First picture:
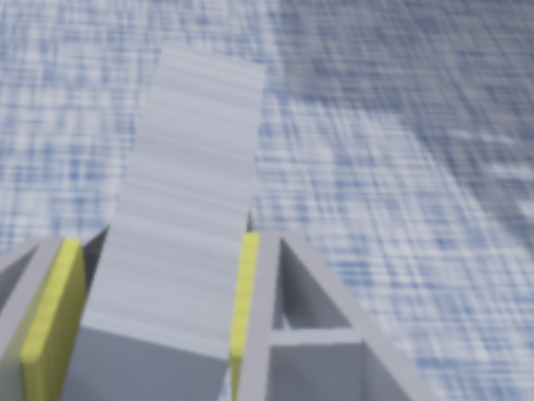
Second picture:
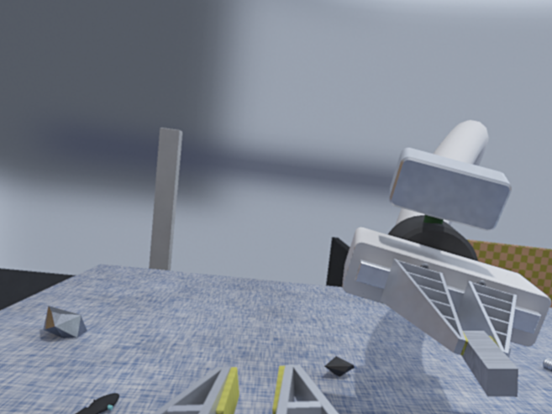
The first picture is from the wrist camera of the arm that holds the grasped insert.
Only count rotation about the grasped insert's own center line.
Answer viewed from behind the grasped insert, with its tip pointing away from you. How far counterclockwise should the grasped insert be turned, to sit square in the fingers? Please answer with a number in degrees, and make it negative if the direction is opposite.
18
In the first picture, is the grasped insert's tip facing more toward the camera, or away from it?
Away
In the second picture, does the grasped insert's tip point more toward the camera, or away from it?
Toward
